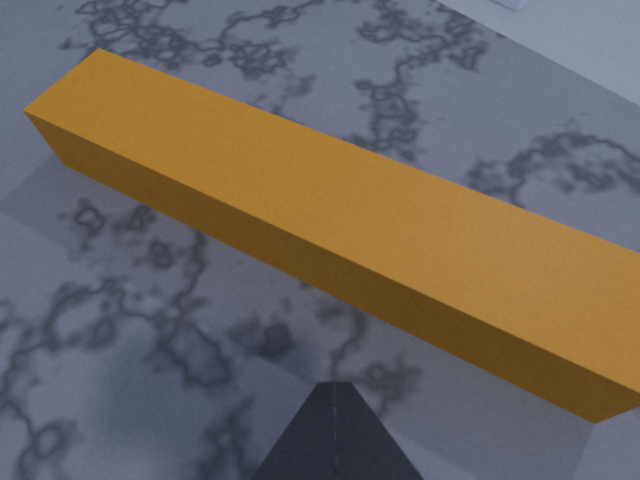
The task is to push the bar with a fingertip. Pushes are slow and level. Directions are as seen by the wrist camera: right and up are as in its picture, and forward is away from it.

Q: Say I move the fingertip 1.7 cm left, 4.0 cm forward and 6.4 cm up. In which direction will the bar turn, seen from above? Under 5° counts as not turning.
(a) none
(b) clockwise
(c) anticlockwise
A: a
